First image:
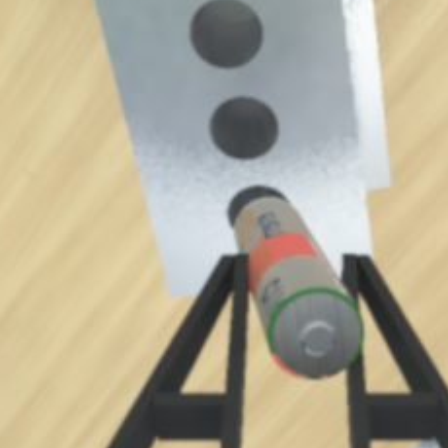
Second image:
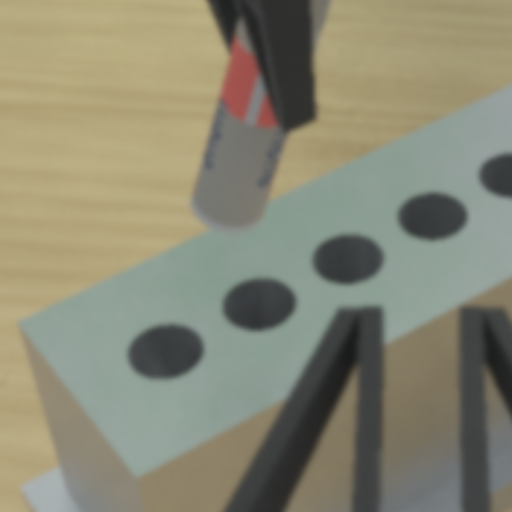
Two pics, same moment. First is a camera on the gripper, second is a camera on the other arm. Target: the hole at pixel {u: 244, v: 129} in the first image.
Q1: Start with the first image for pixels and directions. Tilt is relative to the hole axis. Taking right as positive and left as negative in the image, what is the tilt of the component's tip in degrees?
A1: -7°

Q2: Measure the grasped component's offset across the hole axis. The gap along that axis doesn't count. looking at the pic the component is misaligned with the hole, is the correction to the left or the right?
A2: to the left

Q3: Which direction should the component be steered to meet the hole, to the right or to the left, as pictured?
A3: It should be steered to the left.

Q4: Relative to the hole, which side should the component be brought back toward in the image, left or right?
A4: Left

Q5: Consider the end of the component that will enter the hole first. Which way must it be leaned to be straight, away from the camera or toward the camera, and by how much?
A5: Toward the camera, 17°

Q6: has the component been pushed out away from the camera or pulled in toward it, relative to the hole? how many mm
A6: pushed out away from the camera, 4 mm

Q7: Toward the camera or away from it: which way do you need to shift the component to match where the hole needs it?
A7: Toward

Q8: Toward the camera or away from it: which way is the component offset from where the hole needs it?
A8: Away
